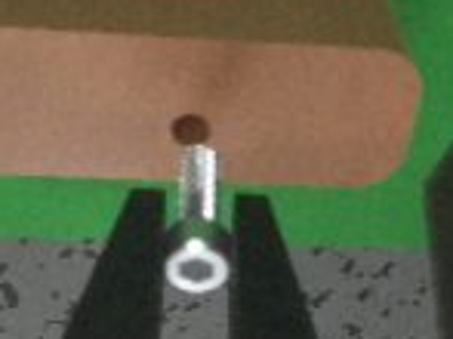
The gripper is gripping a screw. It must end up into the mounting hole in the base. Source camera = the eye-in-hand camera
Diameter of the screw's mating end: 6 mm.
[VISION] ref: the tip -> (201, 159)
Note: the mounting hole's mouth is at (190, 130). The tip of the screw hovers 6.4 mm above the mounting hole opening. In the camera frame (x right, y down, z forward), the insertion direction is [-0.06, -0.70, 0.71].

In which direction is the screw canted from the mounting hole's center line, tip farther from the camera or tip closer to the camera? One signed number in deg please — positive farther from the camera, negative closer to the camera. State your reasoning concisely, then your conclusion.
If it were straight, the screw would be seen about 38° from end-on
It's seen about 38° from end-on
Its tail end leans 38 - 38 = 0°
Answer: 0

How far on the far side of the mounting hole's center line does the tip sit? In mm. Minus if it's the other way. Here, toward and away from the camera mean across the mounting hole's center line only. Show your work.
Tip at (201, 159), mounting hole at (190, 130)
Gap along the axis ≈ 6.4 mm
Pushed straight in, it lands at (202, 134)
Its miss has a component of 3.2 px farther from the camera
Scale that way ≈ 5.06 px/mm
Offset = 3.2 / 5.06 = 0.6 mm
Answer: 0.6

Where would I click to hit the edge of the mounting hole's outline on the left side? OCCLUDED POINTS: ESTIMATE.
(170, 129)

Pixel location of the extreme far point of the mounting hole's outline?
(190, 146)

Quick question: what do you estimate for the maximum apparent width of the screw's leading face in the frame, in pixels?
38 px

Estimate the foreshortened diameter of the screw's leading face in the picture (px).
29 px

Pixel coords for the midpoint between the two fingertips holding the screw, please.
(198, 226)

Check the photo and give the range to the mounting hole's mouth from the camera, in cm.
11.9 cm

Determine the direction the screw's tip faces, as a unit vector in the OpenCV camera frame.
[-0.06, -0.70, 0.71]

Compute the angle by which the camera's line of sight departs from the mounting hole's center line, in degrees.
36 degrees

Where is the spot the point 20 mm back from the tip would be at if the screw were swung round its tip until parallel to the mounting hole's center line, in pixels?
(197, 250)
